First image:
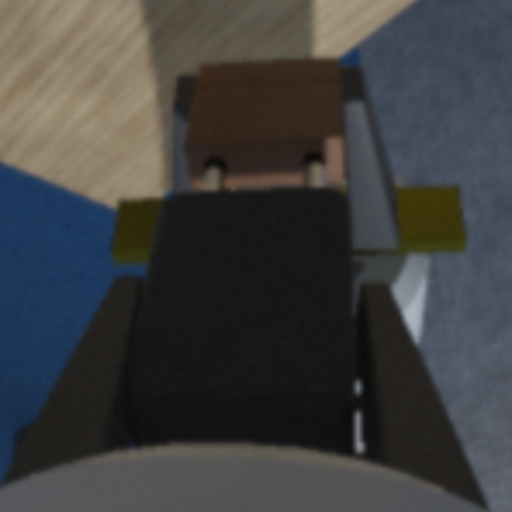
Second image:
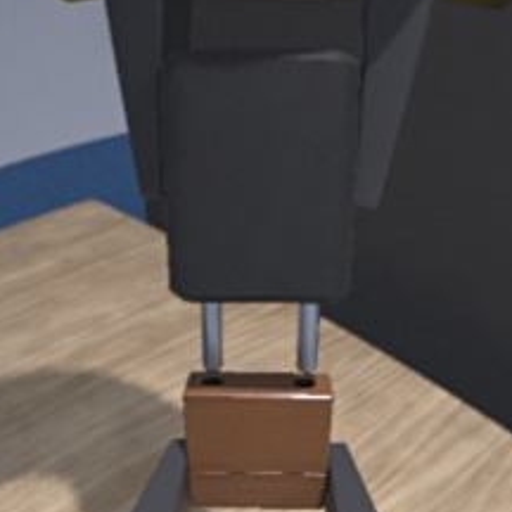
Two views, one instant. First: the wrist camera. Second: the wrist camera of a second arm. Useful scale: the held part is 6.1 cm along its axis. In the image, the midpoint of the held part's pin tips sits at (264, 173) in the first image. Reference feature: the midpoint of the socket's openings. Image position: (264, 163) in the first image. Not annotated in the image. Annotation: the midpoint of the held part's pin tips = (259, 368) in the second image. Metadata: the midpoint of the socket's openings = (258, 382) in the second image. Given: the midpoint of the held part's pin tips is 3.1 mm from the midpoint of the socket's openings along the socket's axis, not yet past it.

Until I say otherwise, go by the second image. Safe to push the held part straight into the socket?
Yes. It's lined up and straight, so guide it straight in.

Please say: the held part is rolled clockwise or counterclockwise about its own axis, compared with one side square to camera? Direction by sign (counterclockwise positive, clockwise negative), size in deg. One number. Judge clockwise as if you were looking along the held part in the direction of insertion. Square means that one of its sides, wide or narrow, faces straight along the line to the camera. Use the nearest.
-1.3

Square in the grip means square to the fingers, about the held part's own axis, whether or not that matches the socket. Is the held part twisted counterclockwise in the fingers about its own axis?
yes
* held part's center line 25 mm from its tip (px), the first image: (257, 269)
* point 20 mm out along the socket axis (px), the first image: (259, 236)
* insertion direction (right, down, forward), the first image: [0.03, -0.77, 0.64]
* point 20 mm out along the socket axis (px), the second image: (259, 289)
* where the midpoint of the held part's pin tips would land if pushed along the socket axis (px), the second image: (259, 382)
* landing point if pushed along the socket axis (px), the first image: (265, 162)

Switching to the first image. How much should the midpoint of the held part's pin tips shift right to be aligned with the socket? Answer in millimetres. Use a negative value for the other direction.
0
